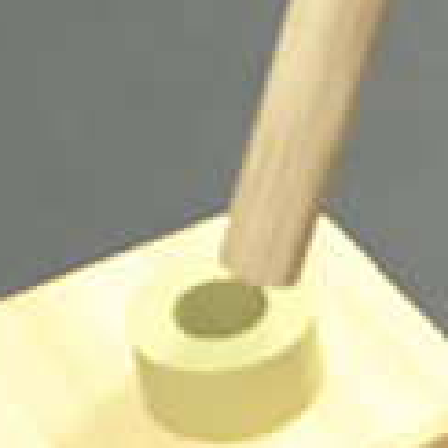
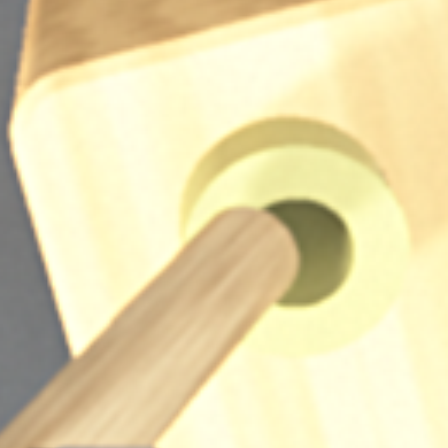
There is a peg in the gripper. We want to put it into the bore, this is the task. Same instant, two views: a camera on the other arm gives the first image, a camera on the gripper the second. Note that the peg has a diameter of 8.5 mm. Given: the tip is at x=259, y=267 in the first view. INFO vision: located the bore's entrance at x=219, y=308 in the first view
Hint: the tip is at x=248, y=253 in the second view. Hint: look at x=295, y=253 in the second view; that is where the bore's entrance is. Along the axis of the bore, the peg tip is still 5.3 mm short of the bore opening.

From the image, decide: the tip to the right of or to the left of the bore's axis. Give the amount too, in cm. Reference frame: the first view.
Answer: right, 0.45 cm
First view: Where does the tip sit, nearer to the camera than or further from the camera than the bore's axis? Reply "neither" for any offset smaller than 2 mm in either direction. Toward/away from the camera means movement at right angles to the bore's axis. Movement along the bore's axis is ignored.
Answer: neither
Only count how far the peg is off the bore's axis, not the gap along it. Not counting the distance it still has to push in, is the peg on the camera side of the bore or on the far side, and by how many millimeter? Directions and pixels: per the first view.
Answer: On the camera side, 1.4 mm.
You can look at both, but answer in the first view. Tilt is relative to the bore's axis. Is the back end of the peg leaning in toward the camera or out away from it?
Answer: away
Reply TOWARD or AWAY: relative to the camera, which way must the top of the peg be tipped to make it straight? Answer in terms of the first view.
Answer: TOWARD
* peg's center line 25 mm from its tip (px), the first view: x=330, y=32
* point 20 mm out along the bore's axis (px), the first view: x=187, y=142
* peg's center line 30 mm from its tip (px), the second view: x=95, y=422
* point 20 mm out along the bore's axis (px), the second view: x=319, y=338
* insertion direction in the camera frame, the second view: [0.09, -0.27, 0.96]
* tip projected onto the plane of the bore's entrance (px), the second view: x=244, y=232
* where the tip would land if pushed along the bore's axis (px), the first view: x=266, y=309
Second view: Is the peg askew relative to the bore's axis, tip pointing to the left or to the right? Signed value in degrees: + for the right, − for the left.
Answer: 25.8
